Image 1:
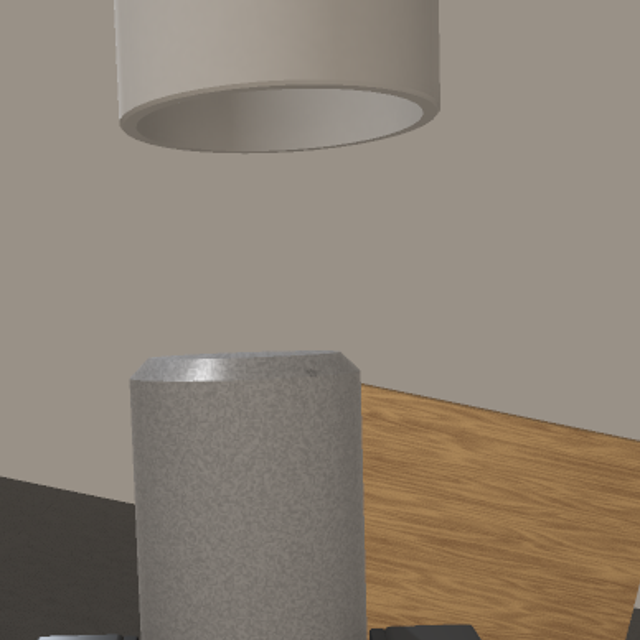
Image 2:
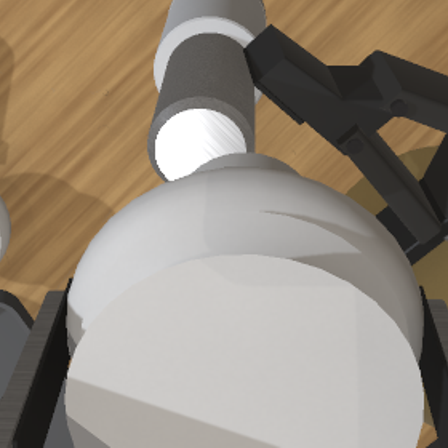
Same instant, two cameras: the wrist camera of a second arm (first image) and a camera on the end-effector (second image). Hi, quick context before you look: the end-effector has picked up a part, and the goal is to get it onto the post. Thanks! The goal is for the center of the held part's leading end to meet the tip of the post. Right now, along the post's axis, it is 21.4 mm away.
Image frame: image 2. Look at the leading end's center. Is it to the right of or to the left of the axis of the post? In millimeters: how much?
10.3 mm right
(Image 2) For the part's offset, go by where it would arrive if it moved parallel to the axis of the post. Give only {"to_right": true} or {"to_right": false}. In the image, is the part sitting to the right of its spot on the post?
{"to_right": true}
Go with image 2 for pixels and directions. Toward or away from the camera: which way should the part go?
Toward the camera
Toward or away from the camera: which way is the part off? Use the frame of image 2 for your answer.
Away from the camera
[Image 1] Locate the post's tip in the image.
(244, 354)
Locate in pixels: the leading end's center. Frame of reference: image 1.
(278, 124)
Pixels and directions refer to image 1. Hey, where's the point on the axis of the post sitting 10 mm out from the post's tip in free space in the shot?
(240, 259)
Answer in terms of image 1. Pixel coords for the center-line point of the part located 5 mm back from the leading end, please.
(276, 69)
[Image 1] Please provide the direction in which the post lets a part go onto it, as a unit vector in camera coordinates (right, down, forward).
[0.04, 1.00, 0.08]
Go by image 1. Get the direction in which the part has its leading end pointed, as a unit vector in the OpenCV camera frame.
[0.04, 1.00, 0.08]
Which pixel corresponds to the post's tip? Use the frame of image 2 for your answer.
(200, 150)
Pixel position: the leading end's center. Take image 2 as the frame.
(245, 217)
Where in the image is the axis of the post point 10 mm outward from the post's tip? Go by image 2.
(198, 170)
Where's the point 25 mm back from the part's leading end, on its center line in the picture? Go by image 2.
(244, 288)
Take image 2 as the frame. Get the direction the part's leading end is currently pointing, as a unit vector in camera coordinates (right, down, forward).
[0.02, -0.34, 0.94]
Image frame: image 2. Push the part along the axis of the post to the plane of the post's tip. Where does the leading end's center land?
(245, 170)
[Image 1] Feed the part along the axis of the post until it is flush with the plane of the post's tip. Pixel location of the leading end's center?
(285, 356)
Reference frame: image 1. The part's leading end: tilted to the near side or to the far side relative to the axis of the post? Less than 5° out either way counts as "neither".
neither
